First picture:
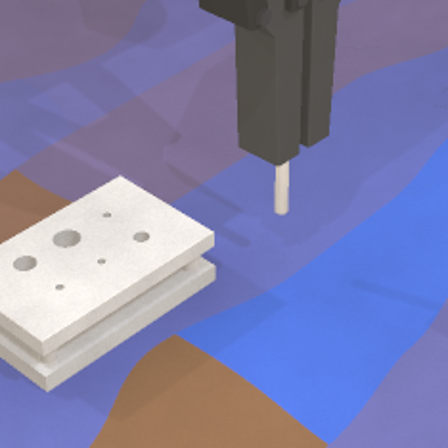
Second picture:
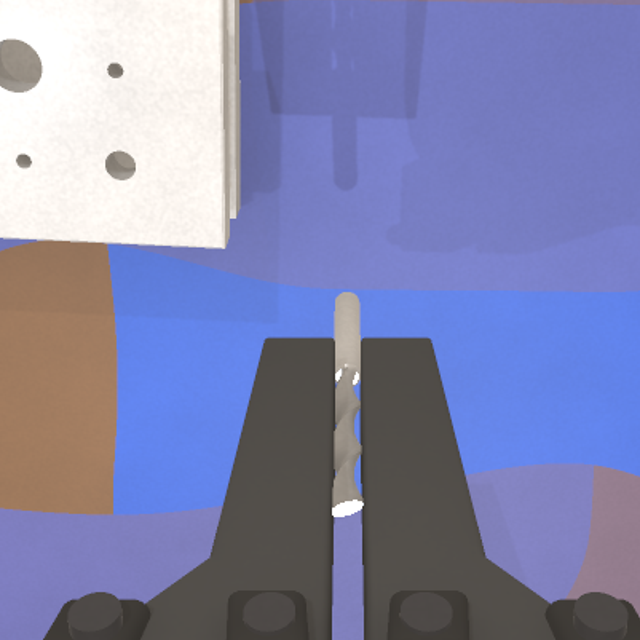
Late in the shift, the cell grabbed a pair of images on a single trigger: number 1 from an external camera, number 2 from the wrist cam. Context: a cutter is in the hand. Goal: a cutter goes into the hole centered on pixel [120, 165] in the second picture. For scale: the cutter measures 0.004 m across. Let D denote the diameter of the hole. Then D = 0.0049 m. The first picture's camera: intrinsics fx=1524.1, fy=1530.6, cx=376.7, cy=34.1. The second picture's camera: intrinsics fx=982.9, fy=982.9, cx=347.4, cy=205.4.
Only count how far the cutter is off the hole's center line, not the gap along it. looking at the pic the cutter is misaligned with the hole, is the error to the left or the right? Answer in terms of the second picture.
to the right

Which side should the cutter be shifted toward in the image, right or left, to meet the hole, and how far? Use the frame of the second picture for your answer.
Left, 41 mm

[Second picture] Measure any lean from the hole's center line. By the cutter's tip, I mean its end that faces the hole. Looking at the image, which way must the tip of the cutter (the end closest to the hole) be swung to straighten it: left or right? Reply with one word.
right

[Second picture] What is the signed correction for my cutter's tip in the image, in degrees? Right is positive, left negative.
1.8°

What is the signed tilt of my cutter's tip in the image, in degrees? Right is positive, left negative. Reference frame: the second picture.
-1.8°

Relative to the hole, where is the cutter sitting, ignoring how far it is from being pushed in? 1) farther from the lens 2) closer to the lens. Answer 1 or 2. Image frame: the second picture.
1

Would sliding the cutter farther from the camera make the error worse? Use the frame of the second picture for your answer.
Yes

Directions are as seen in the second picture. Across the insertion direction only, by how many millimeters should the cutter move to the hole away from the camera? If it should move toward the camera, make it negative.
-10 mm
